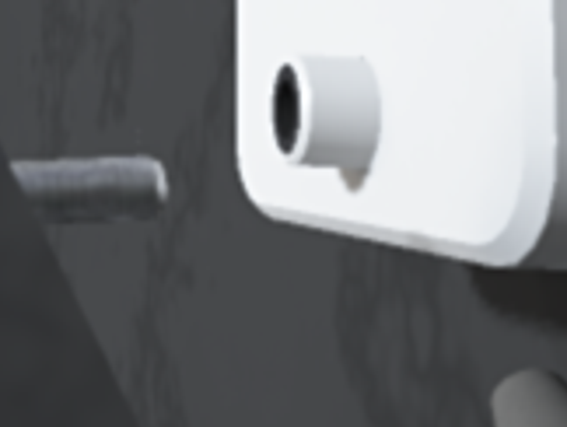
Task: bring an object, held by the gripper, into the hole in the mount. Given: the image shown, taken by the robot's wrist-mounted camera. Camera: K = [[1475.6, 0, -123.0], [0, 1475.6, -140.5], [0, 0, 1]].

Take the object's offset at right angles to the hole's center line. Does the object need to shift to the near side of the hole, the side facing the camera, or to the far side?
far
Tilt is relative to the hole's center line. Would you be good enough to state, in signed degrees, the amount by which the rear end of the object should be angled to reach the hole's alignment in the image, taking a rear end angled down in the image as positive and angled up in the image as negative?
-5°
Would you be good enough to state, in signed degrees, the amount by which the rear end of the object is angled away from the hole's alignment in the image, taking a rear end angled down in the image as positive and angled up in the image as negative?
+5°
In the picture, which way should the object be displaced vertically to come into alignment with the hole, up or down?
Up
